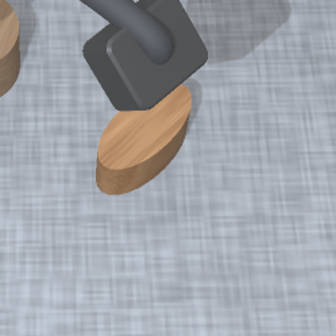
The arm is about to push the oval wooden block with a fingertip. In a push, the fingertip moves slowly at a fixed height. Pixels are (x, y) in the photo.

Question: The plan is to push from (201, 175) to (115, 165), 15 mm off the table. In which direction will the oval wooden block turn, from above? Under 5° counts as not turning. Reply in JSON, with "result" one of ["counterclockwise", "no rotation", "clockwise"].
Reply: {"result": "clockwise"}

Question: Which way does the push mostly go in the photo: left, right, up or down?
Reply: left
